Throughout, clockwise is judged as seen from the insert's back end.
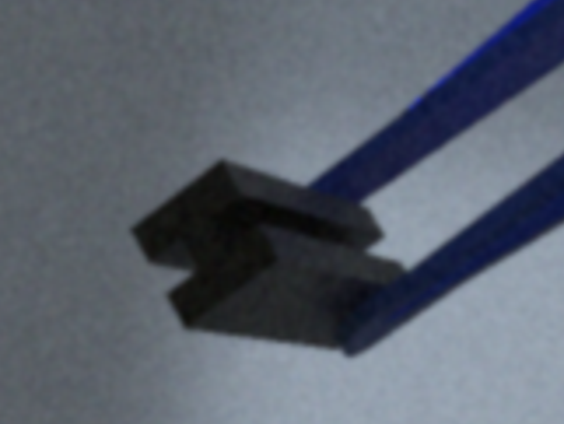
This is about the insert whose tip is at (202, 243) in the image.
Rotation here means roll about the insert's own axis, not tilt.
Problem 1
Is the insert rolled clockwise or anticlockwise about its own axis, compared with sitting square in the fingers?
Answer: anticlockwise
